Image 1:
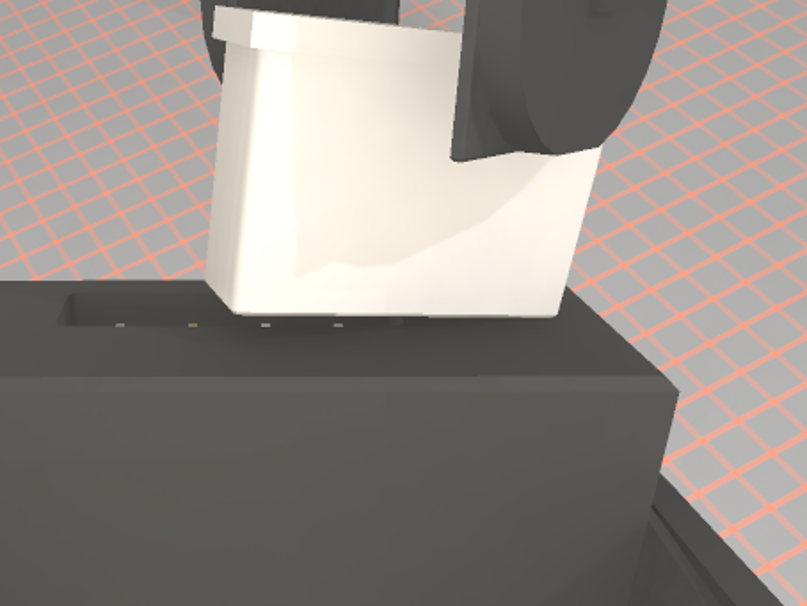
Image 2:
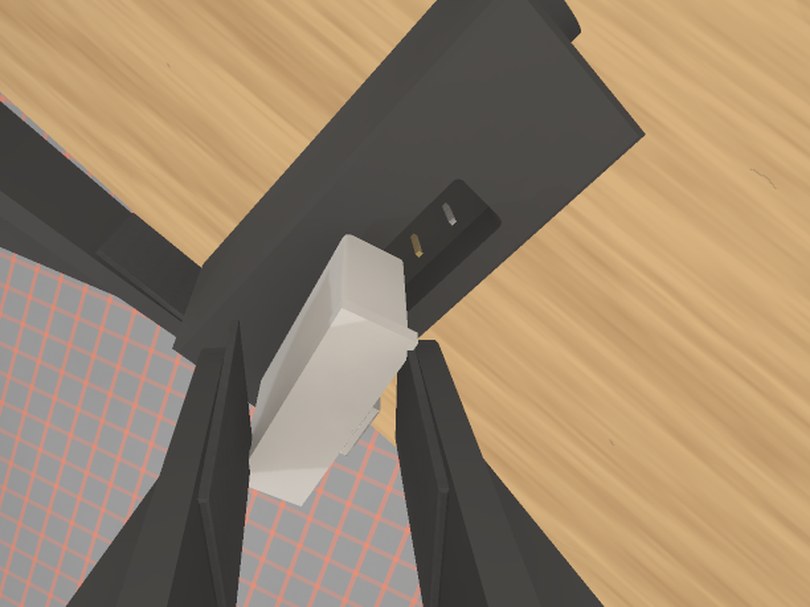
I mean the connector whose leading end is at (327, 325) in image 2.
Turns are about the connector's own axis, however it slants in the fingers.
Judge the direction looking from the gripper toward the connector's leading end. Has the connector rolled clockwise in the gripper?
yes
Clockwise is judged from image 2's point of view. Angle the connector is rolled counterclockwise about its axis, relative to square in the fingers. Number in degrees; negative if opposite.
-28
